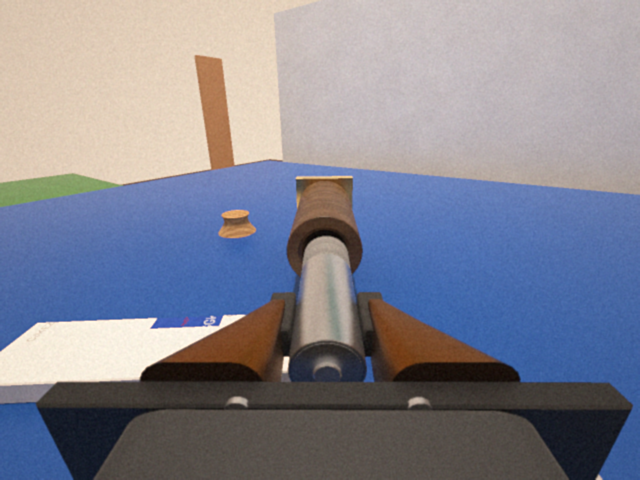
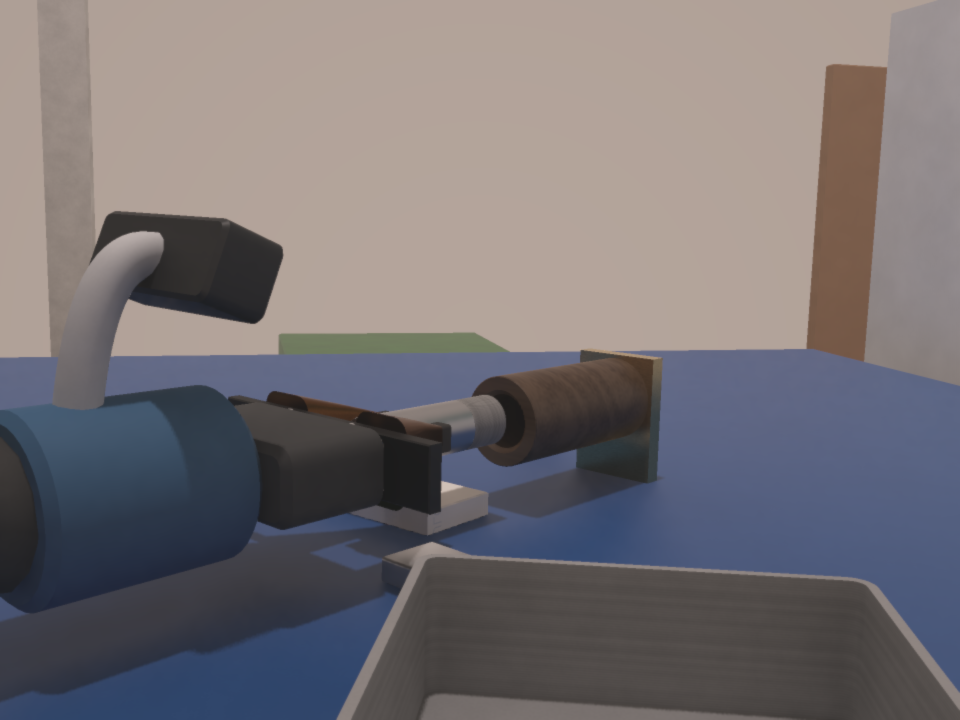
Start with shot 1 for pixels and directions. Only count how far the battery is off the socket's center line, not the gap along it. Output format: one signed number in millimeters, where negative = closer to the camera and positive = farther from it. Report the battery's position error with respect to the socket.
-2.4
